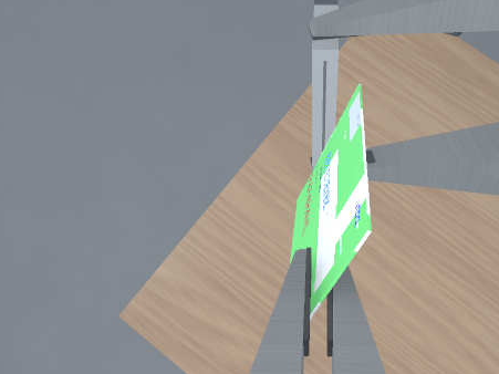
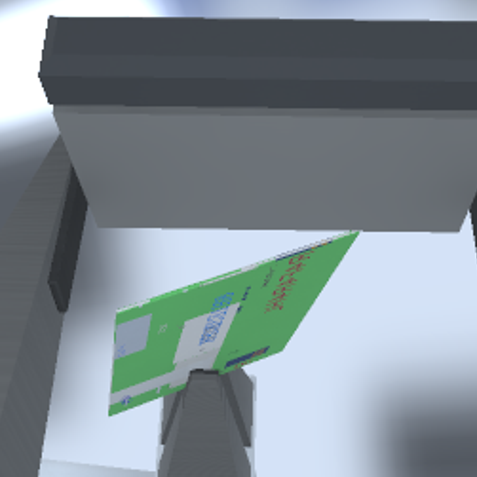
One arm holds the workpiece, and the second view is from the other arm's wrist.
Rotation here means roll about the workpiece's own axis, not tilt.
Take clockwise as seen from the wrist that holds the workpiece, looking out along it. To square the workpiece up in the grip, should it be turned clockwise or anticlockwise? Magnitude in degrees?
24.9 degrees anticlockwise
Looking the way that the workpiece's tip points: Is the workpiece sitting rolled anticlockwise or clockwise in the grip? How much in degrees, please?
24.9 degrees clockwise
